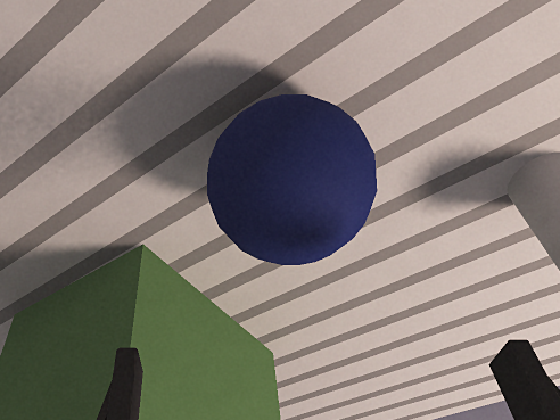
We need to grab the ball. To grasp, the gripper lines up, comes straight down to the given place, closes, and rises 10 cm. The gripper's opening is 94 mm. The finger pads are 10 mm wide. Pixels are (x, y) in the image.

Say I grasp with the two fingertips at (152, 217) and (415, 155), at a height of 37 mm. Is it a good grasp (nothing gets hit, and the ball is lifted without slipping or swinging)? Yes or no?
Yes
